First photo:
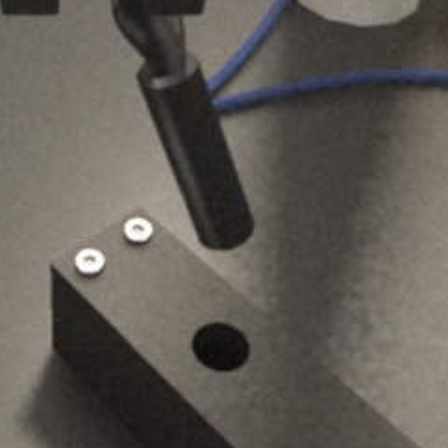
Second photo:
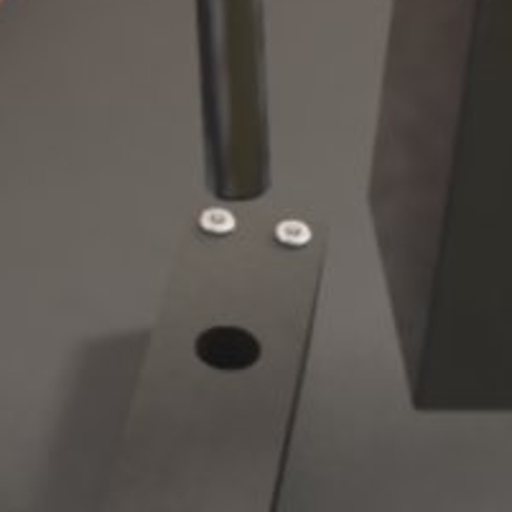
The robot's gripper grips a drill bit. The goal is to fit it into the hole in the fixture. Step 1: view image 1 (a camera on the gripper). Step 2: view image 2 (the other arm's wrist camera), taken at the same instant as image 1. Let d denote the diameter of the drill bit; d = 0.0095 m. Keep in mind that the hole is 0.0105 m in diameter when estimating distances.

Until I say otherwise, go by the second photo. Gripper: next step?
Tilt the drill bit's back end 9° right and 19° toward the camera, pivoting on its lower end. Move the drill bit 1.0 mm right and 1.1 mm toward the camera. Then push it straight in.
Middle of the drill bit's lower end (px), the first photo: (227, 234)
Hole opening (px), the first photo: (220, 346)
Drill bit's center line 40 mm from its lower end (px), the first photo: (153, 31)
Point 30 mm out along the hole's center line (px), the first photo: (236, 234)
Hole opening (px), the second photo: (227, 348)
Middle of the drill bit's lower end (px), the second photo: (238, 193)
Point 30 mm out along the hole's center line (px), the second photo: (244, 198)
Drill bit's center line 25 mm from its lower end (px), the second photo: (230, 26)
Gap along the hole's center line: 30.0 mm
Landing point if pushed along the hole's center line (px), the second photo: (222, 342)
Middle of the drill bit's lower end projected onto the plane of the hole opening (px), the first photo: (212, 346)
